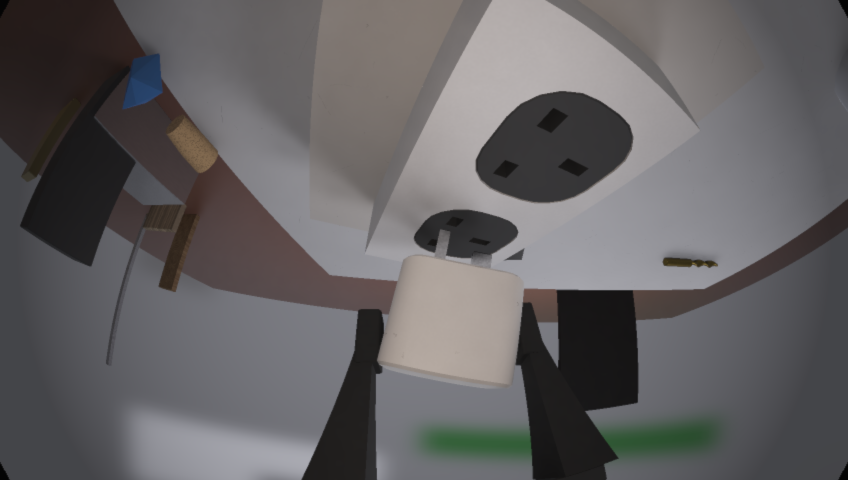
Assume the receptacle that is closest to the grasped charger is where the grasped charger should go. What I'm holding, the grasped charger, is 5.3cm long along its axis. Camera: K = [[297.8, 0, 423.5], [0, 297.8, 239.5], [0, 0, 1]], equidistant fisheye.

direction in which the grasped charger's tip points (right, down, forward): [0.21, -0.86, 0.46]
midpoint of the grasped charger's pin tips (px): [464, 250]
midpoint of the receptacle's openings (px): [464, 238]
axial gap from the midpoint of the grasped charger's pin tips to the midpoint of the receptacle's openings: 5.9 mm
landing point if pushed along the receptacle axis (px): [464, 238]
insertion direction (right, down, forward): [0.08, -0.91, 0.42]
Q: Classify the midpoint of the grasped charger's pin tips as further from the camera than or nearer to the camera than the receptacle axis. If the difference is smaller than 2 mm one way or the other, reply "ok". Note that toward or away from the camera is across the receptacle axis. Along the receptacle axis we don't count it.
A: ok
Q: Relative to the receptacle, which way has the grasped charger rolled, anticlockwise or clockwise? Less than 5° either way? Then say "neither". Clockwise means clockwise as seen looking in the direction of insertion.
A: anticlockwise
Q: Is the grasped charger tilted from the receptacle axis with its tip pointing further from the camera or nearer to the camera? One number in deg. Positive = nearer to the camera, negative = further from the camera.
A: -4
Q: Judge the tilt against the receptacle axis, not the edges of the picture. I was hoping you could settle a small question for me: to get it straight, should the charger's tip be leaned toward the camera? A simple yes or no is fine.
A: Yes
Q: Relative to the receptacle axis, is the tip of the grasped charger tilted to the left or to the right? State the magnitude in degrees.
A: right, 7°
